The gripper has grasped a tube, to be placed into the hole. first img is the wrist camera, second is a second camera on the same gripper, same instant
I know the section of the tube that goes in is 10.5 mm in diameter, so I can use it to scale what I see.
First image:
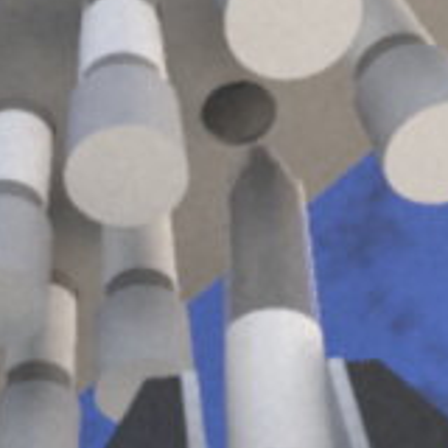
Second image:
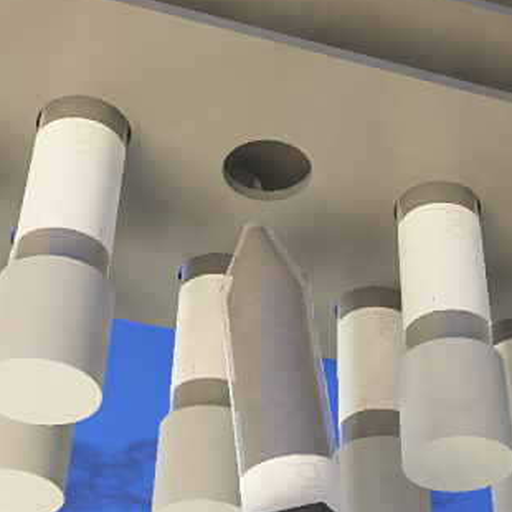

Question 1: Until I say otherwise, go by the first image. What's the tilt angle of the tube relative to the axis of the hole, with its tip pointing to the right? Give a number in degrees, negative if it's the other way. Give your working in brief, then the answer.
Tip at [259, 148]
30 mm back along its center line: [271, 317]
If it were straight, that would be at [300, 297]
The difference has a component of 33.6 px to the left
At about 8.99 px/mm, that's 33.6 / 8.99 = 3.7 mm
Its back end leans asin(3.7 / 30) = 7° that way, so its tip points to the right
So: 7
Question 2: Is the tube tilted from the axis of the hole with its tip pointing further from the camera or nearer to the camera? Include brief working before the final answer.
If it were straight, the tube would be seen about 35° from end-on
It's seen about 40° from end-on
Its back end leans 40 - 35 = 5° further from the camera, so its tip points nearer to the camera
So: nearer
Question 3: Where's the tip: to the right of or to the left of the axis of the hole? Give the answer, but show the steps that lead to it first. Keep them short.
Tip at [259, 148], hole at [238, 113]
Gap along the axis ≈ 10.3 mm
Pushed straight in, it lands at [249, 110]
Its miss has a component of 11.3 px to the right
Scale that way ≈ 6.76 px/mm
Offset = 11.3 / 6.76 = 1.7 mm
So: right
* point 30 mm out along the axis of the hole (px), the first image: [271, 242]
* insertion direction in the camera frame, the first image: [-0.06, -0.57, 0.82]
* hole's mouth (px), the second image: [267, 171]
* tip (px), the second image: [255, 227]
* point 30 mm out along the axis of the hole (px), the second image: [260, 371]
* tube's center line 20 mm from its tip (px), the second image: [275, 370]
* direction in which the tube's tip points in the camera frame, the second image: [-0.14, -0.80, 0.59]
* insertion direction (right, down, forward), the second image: [0.00, -0.78, 0.63]
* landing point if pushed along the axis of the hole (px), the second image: [257, 164]
